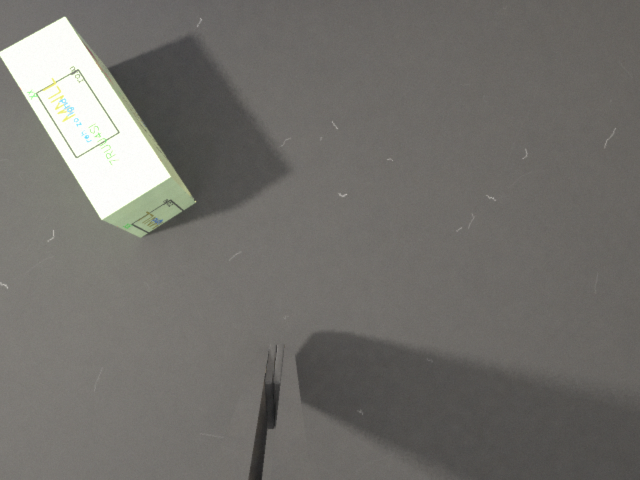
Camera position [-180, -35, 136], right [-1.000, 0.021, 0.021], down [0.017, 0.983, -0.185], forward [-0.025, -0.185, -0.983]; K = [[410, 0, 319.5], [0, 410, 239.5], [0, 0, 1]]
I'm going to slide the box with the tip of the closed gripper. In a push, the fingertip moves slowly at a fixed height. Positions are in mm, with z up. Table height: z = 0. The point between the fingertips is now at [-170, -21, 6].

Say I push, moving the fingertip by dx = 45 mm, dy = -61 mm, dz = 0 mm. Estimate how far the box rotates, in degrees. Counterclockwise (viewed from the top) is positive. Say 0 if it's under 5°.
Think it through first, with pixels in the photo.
The push goes from [278, 366] to [140, 177].
In the photo, it goes mostly up.
The center of mass is at [104, 133]. Projected to the push's height, it's at [114, 141].
The push's line passes through the center of mass.
Pushing up, through the center of mass, slides it with almost no turn.
Answer: 0

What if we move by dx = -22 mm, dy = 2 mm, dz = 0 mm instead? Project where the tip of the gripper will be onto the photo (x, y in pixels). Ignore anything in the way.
[350, 371]
